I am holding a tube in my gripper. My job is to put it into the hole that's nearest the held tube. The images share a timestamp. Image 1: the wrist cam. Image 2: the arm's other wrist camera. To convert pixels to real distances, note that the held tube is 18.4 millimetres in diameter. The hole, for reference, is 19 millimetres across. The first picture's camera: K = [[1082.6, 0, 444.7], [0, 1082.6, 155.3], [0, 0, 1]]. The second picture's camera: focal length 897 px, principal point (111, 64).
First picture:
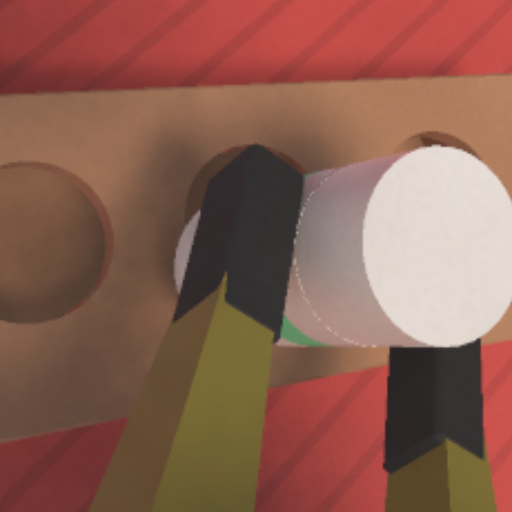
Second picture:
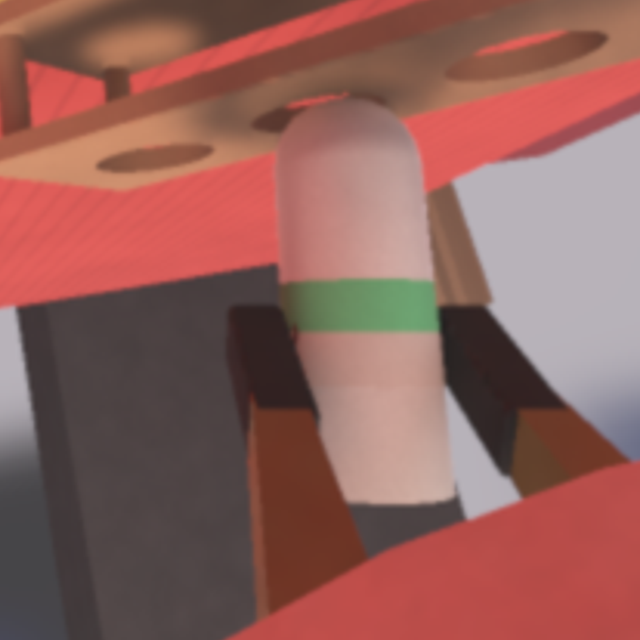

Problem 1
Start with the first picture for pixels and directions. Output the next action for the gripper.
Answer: Tilt the tube's rear end 4.7° up in the image and 5.5° toward the camera, pivoting on its tip. Move the tube 5.0 mm up in the image and 7.2 mm away from the camera. Then slide it straight in.
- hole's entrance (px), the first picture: (256, 216)
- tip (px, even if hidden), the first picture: (219, 270)
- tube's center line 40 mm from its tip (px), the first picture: (404, 250)
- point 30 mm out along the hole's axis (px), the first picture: (359, 177)
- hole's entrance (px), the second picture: (317, 114)
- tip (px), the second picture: (341, 100)
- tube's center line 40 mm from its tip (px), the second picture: (366, 427)
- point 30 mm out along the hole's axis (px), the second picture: (362, 335)
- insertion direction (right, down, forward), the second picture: [-0.12, -0.94, 0.31]
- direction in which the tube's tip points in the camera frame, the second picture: [0.00, -0.96, 0.29]
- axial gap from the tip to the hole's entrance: 0.6 mm
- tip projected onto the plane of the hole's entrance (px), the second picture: (340, 96)
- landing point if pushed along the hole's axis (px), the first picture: (218, 271)
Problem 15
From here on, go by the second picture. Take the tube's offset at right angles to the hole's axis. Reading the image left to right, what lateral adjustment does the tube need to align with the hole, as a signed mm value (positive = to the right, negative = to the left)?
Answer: -3.4 mm
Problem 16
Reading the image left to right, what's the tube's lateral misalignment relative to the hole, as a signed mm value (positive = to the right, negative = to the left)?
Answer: +3.4 mm
